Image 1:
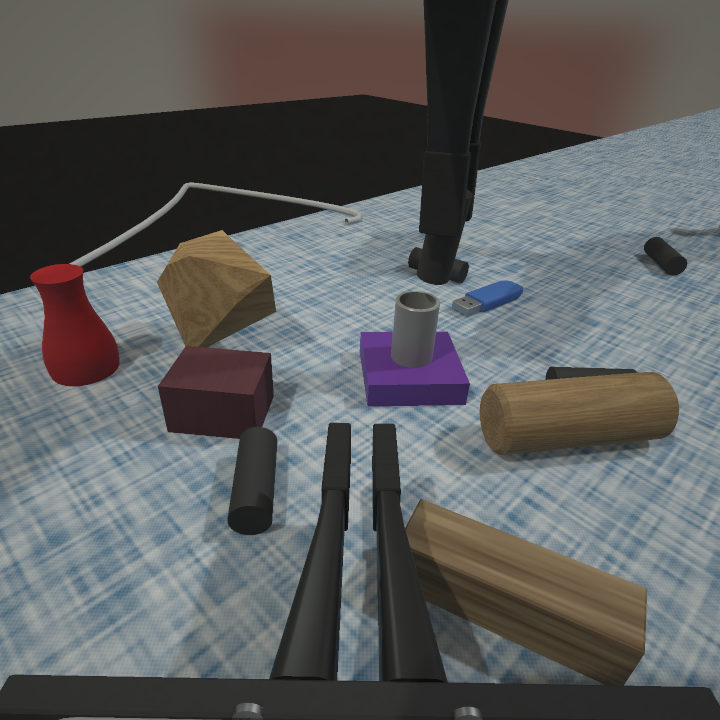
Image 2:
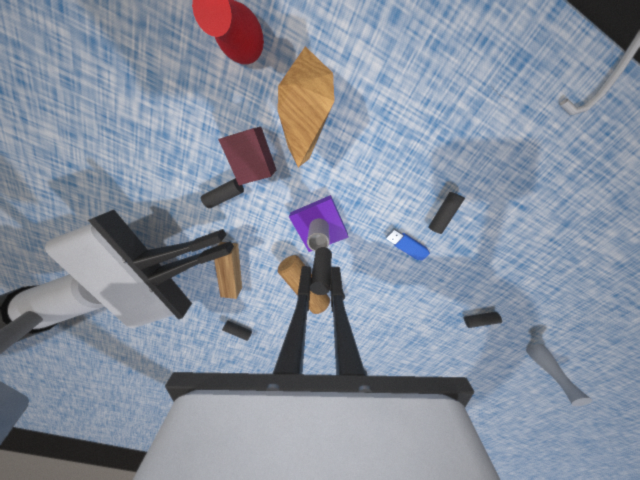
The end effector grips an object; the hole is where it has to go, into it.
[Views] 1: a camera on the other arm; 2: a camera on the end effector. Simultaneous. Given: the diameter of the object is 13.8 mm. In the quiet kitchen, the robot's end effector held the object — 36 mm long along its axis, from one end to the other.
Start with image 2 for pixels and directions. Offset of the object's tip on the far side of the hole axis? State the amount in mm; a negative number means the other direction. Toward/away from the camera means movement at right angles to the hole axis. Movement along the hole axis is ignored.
4

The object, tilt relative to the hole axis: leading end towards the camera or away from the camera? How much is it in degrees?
Towards, 7 degrees

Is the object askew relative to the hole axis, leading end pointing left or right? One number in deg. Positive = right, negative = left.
3
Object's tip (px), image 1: (432, 276)
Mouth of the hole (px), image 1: (417, 300)
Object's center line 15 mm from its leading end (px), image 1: (441, 243)
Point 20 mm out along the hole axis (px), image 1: (423, 255)
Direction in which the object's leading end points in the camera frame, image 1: [-0.13, 0.77, 0.62]
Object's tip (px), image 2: (323, 253)
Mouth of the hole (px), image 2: (318, 242)
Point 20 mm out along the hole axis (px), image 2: (317, 256)
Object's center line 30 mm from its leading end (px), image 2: (320, 281)
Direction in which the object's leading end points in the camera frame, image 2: [0.08, -0.60, 0.79]
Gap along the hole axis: 10 mm
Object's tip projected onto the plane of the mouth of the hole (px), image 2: (323, 247)
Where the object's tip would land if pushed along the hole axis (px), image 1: (430, 297)

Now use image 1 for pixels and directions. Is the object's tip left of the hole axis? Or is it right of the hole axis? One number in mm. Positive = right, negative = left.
5

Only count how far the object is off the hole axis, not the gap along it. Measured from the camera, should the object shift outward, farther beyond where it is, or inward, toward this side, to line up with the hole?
Inward

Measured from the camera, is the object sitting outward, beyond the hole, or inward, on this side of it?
Outward
